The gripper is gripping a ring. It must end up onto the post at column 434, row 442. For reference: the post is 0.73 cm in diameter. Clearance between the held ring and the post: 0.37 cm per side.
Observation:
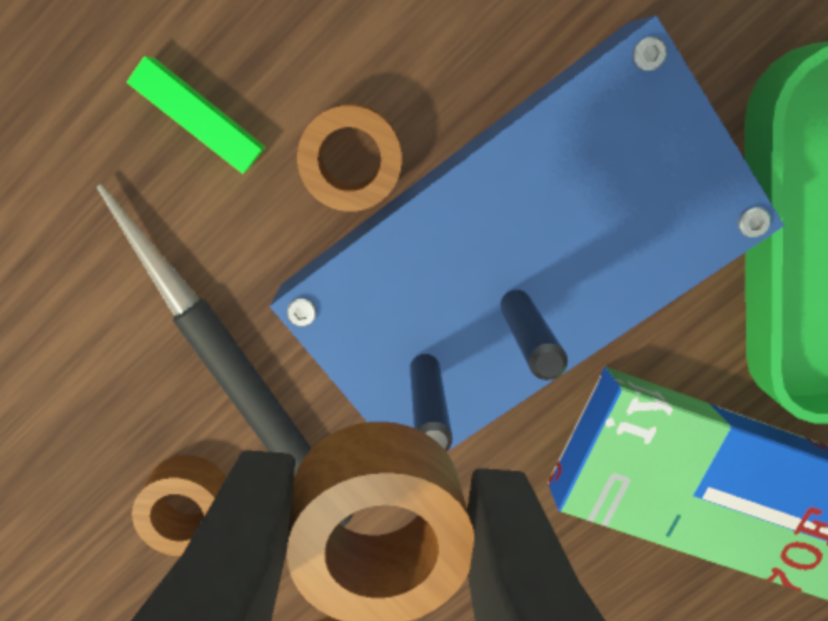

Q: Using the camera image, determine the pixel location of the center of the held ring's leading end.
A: (376, 493)
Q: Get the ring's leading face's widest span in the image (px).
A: 166 px
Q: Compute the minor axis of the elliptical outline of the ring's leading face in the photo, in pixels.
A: 139 px
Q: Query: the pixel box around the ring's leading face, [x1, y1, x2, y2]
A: [292, 420, 458, 560]
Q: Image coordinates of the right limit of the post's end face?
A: (447, 441)
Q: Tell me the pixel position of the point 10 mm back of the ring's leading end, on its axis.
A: (380, 539)
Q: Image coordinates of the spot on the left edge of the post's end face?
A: (421, 442)
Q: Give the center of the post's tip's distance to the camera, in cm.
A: 14.0 cm
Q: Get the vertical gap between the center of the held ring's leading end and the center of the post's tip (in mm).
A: 32.0 mm
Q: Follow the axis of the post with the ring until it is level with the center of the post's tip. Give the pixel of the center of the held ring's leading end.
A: (379, 399)
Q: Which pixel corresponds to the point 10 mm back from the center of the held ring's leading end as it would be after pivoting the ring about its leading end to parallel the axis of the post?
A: (374, 535)
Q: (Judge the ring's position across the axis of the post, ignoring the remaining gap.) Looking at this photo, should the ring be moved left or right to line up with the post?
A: It should be moved right.
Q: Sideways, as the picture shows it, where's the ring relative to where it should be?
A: Too far left
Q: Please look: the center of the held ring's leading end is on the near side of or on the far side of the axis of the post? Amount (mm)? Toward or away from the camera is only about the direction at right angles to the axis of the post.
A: Near side, 9.5 mm
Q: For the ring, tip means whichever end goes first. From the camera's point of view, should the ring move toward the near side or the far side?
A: Toward the far side.
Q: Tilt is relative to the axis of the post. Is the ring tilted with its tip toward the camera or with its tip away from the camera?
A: It's tilted 4° with its tip toward the camera.
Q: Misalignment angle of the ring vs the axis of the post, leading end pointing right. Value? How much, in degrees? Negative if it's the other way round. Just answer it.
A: -4
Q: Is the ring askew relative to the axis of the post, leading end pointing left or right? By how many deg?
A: Left, 4°
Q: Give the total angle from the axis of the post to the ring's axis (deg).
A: 6°
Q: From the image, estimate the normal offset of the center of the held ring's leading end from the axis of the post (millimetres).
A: 13.7 mm
